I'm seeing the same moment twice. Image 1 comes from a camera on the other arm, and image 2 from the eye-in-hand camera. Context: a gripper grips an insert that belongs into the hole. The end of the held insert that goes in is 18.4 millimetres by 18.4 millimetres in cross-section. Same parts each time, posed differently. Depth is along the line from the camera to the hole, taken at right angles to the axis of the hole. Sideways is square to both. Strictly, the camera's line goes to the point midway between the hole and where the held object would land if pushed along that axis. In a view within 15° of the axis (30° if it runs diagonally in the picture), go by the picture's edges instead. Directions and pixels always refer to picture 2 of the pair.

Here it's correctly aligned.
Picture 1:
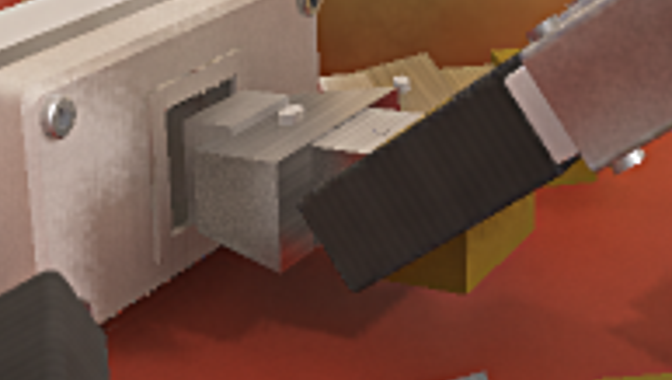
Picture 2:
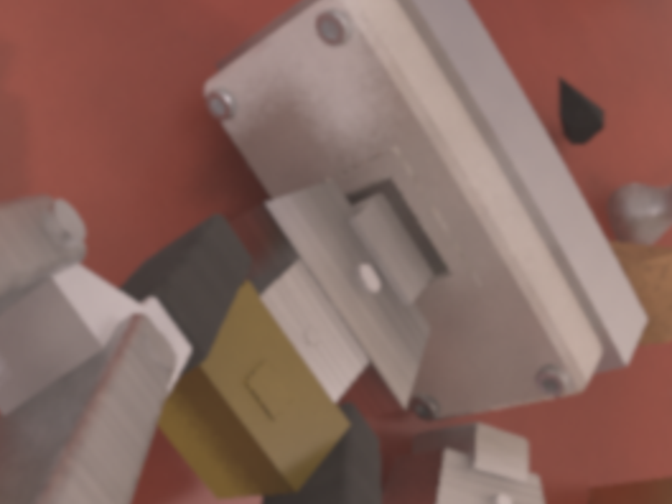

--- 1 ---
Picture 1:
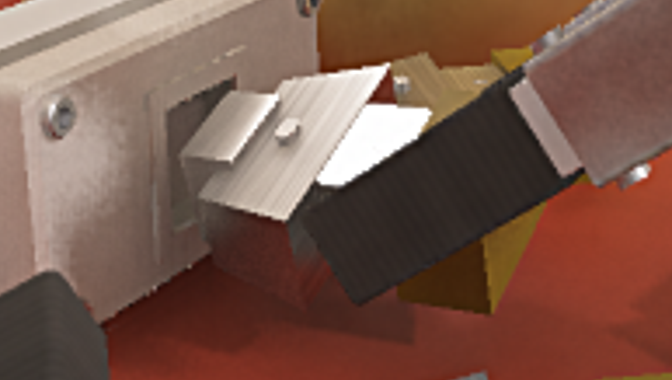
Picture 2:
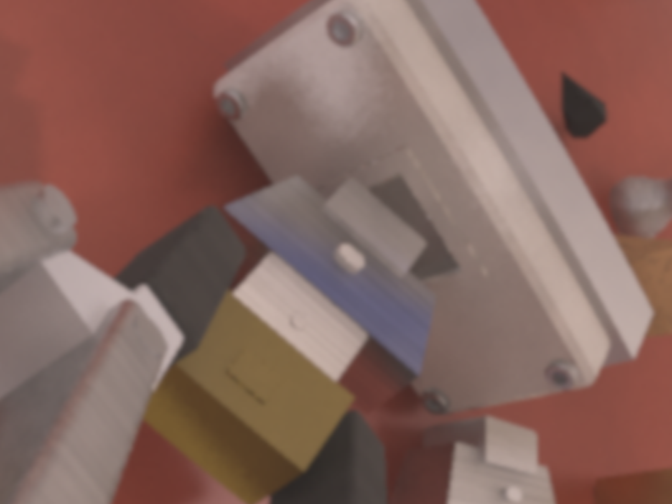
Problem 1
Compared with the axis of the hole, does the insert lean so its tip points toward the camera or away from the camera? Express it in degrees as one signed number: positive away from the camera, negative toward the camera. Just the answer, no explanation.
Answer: -1.1
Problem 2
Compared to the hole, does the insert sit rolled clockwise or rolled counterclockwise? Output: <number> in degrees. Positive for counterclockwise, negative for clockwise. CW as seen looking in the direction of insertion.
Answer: 18.0
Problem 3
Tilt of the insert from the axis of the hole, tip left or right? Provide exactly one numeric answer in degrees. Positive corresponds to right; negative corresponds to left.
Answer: -3.1
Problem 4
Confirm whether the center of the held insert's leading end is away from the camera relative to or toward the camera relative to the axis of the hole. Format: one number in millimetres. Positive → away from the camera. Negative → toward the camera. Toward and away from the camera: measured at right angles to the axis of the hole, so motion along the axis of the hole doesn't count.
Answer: -1.1
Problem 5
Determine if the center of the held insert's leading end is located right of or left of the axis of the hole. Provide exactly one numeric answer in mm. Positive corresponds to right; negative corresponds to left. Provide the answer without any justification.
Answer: -4.0

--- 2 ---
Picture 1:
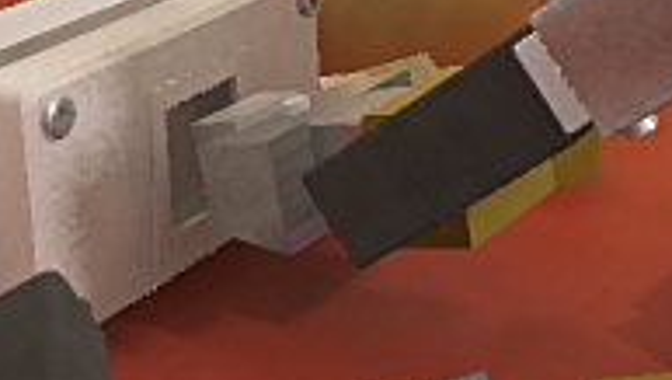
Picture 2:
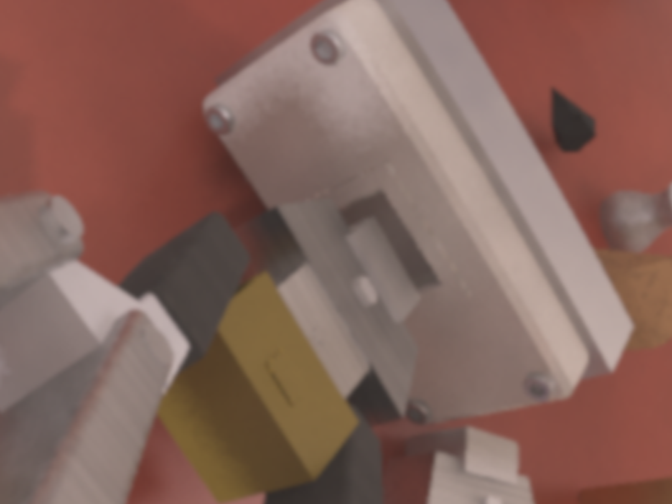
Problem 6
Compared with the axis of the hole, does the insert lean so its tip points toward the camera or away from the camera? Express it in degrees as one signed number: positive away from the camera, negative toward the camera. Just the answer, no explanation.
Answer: 11.7
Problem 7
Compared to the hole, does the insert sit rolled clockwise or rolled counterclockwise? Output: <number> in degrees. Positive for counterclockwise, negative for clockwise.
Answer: 0.0
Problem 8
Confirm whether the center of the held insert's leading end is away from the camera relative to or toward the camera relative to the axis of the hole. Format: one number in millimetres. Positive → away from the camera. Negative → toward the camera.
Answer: 1.5
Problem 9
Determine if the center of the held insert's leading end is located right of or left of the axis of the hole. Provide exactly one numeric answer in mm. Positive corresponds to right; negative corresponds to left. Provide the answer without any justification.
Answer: 1.1
